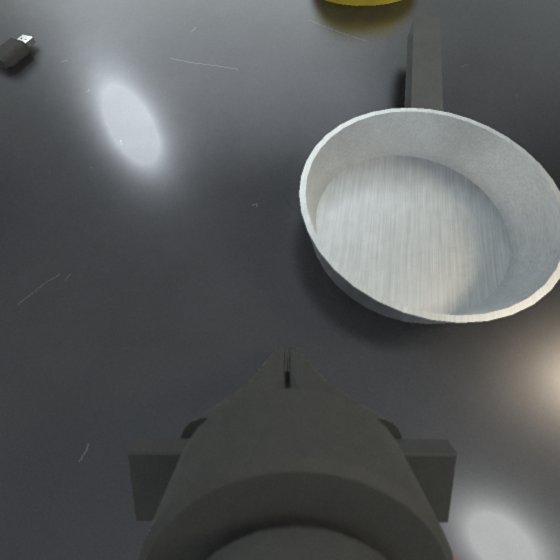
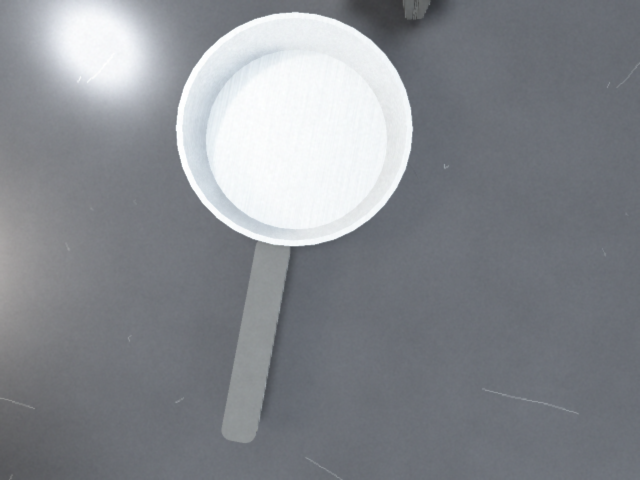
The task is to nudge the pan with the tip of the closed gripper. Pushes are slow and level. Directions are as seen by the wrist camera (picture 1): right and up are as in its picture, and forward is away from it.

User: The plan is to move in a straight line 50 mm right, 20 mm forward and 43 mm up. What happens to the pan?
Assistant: It slides along with almost no turn.

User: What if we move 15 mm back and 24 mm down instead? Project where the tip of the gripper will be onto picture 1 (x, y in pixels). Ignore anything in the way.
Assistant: (287, 408)

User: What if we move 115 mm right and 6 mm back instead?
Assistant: (504, 355)
